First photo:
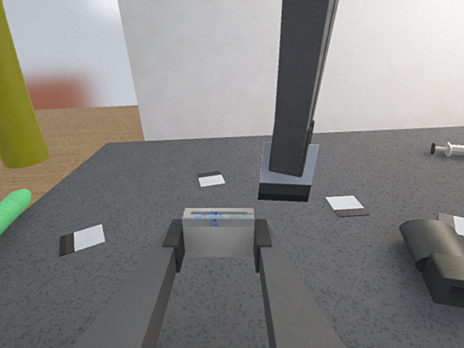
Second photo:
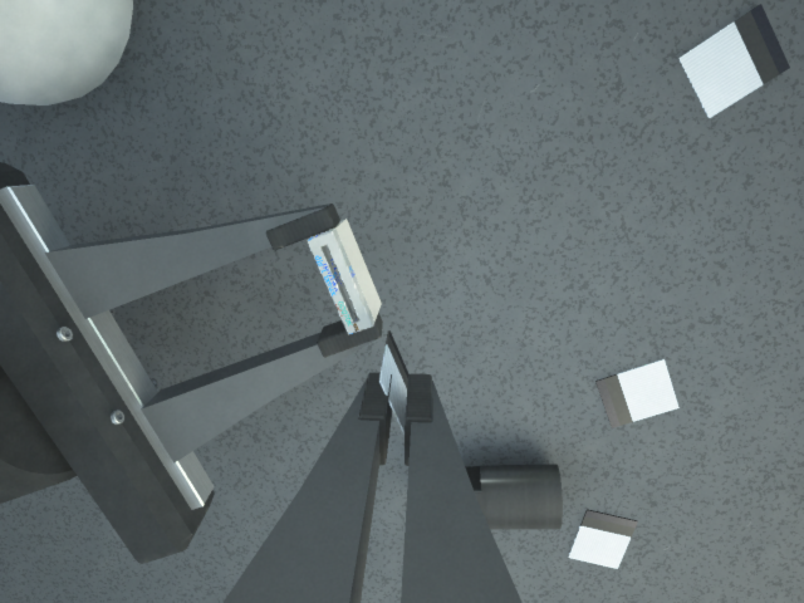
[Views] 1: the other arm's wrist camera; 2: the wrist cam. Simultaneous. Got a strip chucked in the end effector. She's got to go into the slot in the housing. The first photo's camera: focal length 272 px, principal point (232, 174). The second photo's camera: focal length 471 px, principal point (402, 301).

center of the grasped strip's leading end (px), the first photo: (282, 200)
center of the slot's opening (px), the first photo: (218, 212)
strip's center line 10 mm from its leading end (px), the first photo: (285, 183)
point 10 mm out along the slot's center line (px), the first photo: (218, 194)
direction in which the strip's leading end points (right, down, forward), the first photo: [-0.05, 0.90, 0.44]
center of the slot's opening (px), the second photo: (340, 285)
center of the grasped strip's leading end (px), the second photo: (403, 363)
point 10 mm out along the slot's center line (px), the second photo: (333, 294)
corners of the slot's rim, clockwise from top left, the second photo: (320, 247), (326, 245), (359, 321), (353, 323)
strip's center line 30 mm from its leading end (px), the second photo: (397, 416)
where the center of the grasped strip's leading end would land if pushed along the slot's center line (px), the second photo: (403, 362)
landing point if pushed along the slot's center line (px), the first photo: (282, 202)
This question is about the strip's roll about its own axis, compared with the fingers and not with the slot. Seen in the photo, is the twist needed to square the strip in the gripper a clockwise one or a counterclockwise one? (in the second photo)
It's a clockwise twist.
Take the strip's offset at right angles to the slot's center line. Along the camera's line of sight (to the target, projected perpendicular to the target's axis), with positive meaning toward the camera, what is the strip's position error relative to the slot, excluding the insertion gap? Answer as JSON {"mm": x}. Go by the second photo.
{"mm": -18}
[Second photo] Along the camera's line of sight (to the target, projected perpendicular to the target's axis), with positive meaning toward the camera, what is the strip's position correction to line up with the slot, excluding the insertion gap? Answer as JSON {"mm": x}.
{"mm": 18}
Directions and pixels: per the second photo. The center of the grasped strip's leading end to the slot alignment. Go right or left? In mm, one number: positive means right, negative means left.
-28
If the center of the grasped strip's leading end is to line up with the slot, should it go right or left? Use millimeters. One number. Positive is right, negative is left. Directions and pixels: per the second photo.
-28
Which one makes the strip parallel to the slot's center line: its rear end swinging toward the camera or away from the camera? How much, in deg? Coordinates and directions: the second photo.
toward, 2 degrees
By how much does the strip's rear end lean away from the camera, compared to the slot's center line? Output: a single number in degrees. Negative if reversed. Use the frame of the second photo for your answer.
2
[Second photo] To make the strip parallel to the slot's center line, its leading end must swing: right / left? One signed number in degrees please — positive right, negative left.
2
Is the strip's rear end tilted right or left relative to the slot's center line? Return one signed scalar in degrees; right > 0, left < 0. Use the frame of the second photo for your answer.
2
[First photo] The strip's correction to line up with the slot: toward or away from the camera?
Toward
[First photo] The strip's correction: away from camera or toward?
Toward the camera.
